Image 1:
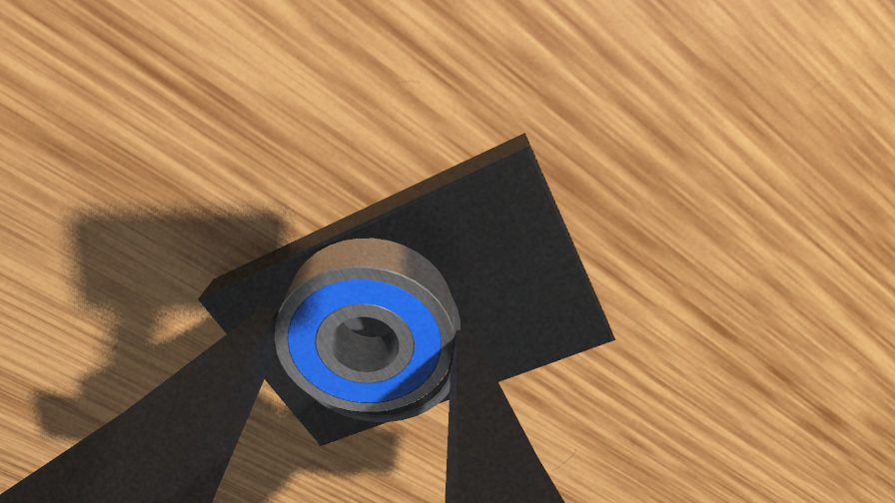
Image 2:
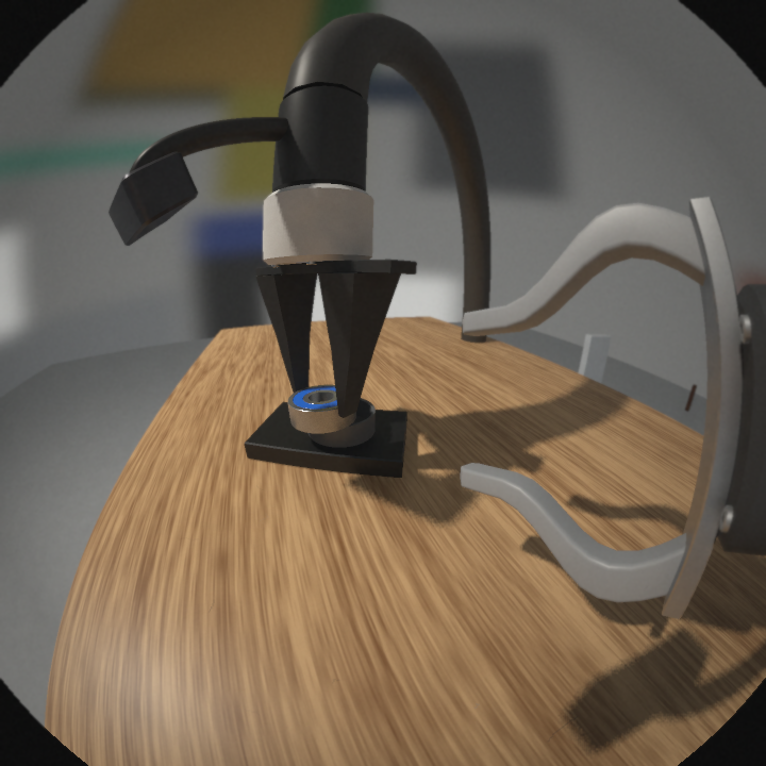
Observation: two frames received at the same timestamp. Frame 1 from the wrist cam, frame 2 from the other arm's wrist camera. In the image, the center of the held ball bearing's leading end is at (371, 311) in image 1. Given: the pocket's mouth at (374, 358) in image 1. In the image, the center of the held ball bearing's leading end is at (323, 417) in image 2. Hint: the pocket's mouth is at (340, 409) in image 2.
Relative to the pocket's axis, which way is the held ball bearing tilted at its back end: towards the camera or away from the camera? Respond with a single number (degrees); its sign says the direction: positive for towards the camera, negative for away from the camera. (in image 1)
+1.0
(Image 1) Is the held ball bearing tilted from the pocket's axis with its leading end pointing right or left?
Left
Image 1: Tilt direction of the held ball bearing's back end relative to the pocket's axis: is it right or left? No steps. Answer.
Right
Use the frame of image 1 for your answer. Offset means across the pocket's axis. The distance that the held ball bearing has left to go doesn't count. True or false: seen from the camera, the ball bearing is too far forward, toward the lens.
True
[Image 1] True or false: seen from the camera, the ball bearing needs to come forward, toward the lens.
False
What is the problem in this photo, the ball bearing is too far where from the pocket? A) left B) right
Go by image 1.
A
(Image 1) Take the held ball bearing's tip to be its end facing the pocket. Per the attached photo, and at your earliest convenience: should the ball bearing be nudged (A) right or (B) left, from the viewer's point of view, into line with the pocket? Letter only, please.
A
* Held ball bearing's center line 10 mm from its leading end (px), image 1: (366, 334)
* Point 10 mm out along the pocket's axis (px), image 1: (369, 383)
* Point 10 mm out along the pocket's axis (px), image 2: (339, 396)
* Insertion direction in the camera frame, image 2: [-0.02, 0.93, 0.37]
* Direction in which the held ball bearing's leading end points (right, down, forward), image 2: [0.02, 0.94, 0.35]
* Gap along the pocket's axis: 0.1 cm
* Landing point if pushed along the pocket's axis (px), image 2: (323, 418)
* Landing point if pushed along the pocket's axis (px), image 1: (371, 309)
